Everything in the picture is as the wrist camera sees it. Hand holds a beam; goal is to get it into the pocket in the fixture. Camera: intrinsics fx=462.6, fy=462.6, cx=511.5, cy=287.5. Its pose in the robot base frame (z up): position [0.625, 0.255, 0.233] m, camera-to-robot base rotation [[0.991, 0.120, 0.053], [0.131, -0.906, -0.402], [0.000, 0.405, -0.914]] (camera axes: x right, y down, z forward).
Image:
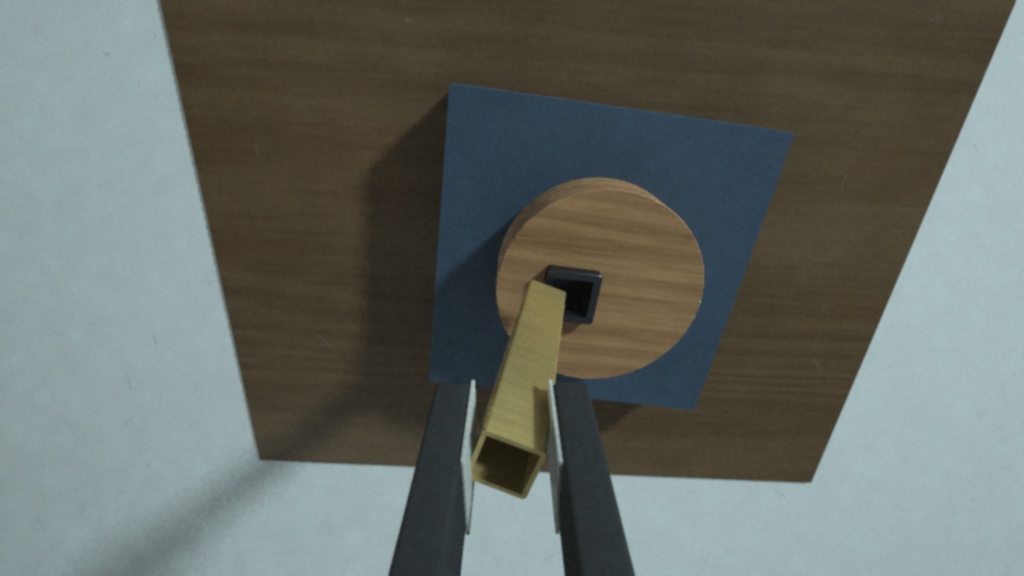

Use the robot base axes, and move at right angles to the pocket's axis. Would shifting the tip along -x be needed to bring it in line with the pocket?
No

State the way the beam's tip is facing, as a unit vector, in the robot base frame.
[0.15, 0.00, -0.99]

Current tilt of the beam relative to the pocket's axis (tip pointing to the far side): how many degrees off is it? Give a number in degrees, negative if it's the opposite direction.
3

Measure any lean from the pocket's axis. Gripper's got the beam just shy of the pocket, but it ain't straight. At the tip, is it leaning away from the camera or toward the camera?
Away

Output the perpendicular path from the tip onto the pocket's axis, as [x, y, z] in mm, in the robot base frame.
[12.1, 0.3, 0.0]

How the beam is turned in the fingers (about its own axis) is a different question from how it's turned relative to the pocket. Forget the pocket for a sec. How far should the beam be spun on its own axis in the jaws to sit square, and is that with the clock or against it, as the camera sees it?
19 degrees against the clock

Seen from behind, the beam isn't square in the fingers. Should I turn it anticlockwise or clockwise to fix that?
anticlockwise

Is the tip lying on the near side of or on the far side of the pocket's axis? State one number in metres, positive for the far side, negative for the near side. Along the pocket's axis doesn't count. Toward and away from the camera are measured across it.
-0.0039

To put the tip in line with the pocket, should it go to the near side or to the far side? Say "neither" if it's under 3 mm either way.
Far side

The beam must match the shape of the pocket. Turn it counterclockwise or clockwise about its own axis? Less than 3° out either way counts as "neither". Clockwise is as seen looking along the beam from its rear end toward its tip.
Counterclockwise

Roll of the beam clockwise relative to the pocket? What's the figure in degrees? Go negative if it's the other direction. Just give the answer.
11
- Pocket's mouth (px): (570, 298)
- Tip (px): (542, 301)
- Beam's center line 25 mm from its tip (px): (535, 330)
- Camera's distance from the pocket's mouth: 19.2 cm
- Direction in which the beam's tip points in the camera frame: [0.15, -0.38, 0.91]
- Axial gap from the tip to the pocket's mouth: 0.0060 m
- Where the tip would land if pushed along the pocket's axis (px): (541, 295)
